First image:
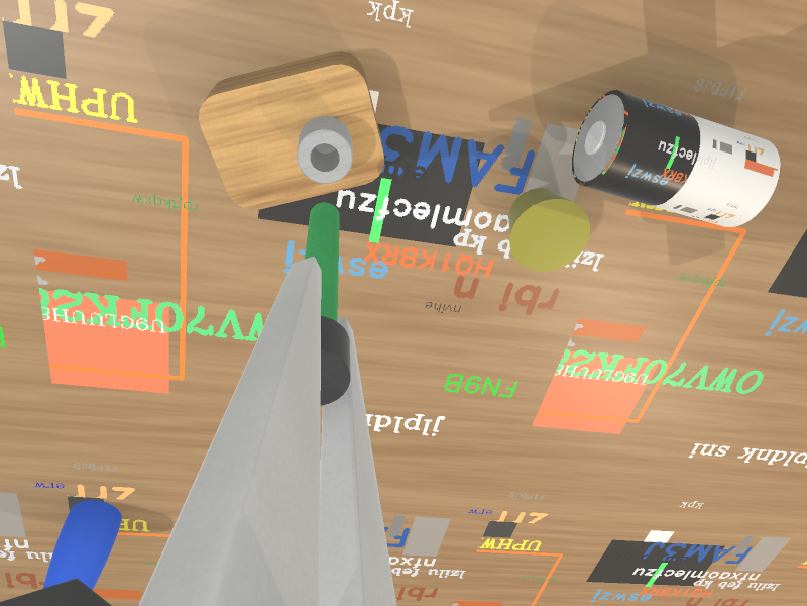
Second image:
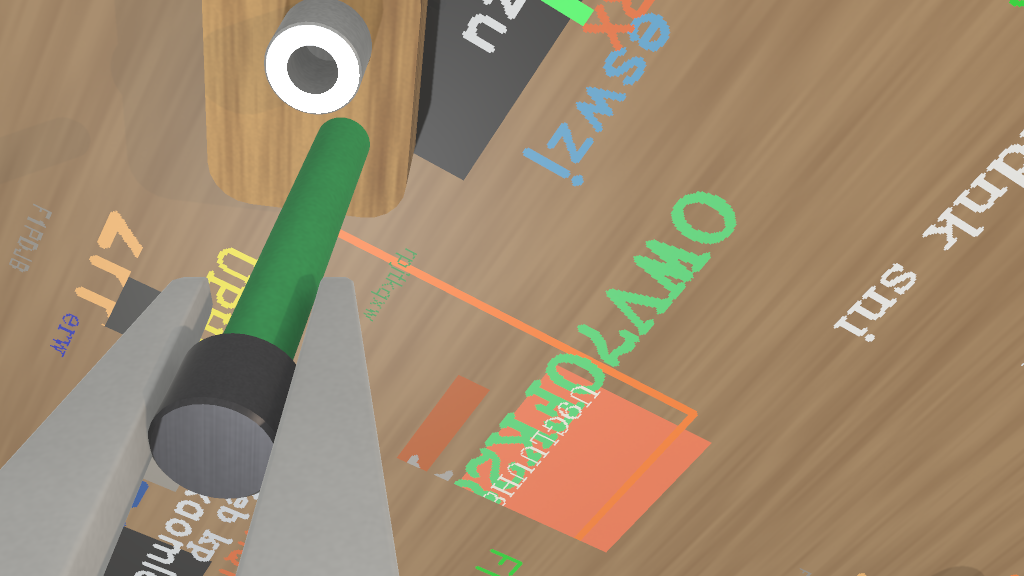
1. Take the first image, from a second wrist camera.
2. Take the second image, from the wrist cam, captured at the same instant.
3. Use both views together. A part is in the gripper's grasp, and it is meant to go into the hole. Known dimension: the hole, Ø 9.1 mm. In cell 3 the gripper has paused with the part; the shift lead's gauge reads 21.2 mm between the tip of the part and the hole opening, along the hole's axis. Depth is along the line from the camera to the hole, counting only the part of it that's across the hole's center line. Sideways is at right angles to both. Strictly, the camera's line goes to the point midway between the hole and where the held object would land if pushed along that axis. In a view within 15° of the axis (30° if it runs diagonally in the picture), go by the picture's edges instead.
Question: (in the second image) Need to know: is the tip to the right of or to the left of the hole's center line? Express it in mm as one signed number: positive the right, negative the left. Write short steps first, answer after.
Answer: Tip at (344, 139), hole at (312, 70)
Gap along the axis ≈ 21.2 mm
Pushed straight in, it lands at (362, 88)
Its miss has a component of 53.0 px to the right
Scale that way ≈ 5.81 px/mm
Offset = 53.0 / 5.81 = 9.1 mm
Answer: +9.1

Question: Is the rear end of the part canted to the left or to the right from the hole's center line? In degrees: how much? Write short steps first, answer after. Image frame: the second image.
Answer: Tip at (344, 139)
50 mm back along its center line: (269, 319)
If it were straight, that would be at (281, 319)
The difference has a component of 10.3 px to the left
At about 8.45 px/mm, that's 10.3 / 8.45 = 1.2 mm
Its rear end leans asin(1.2 / 50) = 1° that way, so its tip points to the right
Answer: 1° left
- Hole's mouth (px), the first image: (324, 157)
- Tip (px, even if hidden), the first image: (324, 215)
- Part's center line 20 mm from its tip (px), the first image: (322, 247)
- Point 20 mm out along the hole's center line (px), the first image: (323, 183)
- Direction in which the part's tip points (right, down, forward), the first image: [-0.08, -0.54, 0.84]
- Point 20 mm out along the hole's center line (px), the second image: (290, 117)
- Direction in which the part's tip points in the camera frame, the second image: [0.05, -0.55, 0.83]
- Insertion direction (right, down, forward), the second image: [0.02, -0.55, 0.83]
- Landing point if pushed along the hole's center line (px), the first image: (326, 185)
